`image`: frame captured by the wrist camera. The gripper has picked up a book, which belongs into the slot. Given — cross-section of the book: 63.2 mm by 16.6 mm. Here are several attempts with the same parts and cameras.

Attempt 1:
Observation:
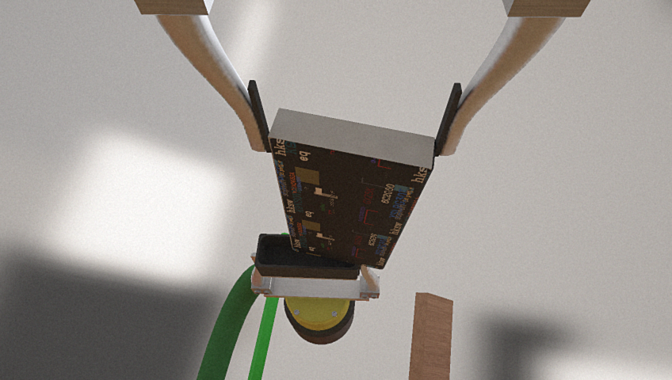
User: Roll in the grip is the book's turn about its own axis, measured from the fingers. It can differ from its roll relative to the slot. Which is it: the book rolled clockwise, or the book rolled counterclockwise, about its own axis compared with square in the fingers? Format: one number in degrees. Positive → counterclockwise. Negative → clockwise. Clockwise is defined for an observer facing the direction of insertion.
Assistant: -10

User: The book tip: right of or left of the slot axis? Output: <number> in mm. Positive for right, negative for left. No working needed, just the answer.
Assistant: 22.4

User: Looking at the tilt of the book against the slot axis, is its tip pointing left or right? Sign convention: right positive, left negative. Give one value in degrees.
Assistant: -3

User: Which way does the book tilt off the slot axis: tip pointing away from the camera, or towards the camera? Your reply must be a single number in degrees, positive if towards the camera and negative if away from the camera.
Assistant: -3

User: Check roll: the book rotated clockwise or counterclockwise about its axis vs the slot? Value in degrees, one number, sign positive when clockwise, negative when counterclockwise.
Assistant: 10

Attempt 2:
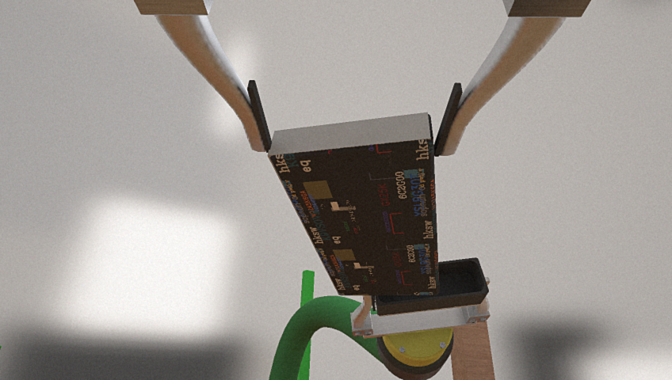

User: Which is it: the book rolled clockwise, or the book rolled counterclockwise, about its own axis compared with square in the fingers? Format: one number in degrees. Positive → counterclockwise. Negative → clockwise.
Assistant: -2

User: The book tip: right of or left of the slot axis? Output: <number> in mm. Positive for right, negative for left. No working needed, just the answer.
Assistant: -25.2

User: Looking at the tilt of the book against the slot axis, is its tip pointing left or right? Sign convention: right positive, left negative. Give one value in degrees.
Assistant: 8

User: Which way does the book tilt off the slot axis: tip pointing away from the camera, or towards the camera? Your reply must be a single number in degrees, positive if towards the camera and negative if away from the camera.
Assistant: 4

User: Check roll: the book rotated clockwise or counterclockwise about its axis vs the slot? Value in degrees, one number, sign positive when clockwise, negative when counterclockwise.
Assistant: 9

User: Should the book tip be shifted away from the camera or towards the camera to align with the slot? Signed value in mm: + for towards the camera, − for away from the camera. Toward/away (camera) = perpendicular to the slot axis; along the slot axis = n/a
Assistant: -8.9
